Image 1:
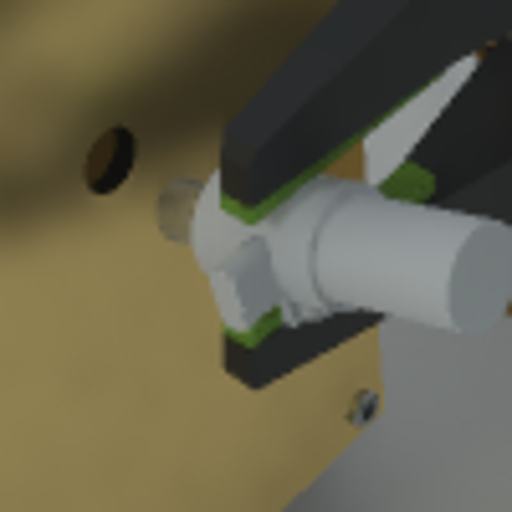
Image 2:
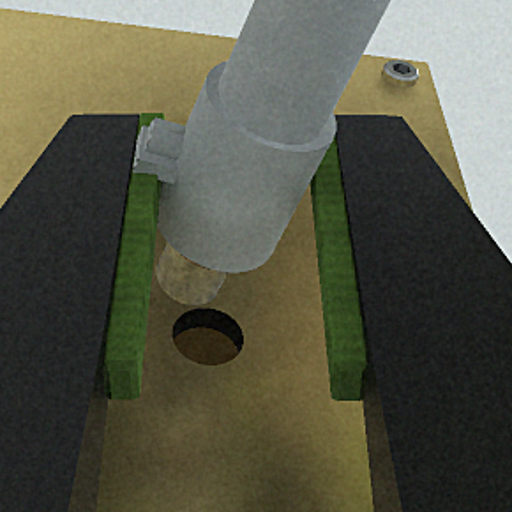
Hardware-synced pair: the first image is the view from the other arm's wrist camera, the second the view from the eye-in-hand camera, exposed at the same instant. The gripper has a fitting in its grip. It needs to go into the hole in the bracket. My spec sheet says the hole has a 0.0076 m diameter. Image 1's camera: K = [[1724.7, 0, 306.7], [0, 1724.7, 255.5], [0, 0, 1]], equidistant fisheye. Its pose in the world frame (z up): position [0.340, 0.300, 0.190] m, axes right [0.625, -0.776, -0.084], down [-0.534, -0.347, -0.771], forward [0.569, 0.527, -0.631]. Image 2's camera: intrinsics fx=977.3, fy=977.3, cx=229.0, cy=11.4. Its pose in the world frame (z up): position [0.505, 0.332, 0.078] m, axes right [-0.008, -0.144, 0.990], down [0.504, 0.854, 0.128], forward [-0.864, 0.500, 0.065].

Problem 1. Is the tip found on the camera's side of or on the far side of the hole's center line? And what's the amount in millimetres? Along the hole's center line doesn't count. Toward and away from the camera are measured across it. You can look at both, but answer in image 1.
Far side, 2.8 mm
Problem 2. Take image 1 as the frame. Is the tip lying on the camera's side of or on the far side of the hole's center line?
Far side
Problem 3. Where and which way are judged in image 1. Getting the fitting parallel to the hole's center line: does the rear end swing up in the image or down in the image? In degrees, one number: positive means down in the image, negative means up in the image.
8
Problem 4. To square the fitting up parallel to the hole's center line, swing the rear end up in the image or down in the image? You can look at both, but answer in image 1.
Down
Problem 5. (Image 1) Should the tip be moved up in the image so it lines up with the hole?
Yes
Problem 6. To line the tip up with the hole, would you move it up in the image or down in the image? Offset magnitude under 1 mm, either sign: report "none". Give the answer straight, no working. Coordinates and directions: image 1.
Up
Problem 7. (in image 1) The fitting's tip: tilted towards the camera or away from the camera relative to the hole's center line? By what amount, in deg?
Away, 8°
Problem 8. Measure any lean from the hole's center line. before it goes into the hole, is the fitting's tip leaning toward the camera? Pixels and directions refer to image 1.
no
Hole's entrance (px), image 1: (110, 161)
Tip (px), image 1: (177, 209)
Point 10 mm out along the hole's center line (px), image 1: (181, 192)
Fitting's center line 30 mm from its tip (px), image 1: (408, 261)
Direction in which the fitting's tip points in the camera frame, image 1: [-0.75, -0.17, 0.64]
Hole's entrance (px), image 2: (207, 335)
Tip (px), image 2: (186, 279)
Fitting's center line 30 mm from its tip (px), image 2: (300, 44)
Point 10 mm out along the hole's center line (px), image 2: (221, 267)
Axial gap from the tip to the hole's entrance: 8.4 mm
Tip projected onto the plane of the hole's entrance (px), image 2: (177, 337)
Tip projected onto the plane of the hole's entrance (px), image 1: (119, 182)
